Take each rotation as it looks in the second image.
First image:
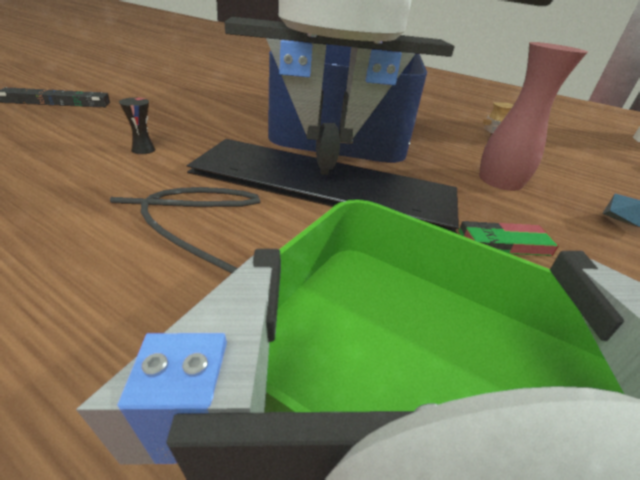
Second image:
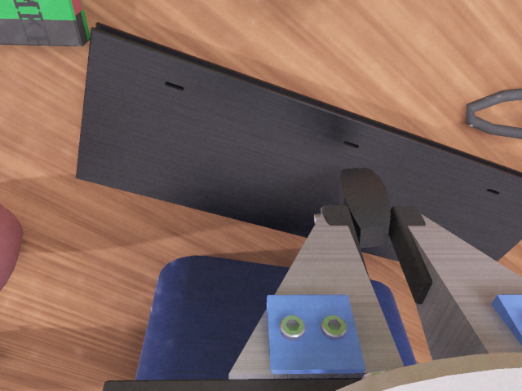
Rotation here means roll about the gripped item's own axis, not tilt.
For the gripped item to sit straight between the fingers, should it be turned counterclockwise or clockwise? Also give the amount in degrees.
8° clockwise
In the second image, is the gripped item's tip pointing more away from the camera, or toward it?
Away
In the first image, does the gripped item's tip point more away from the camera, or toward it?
Away
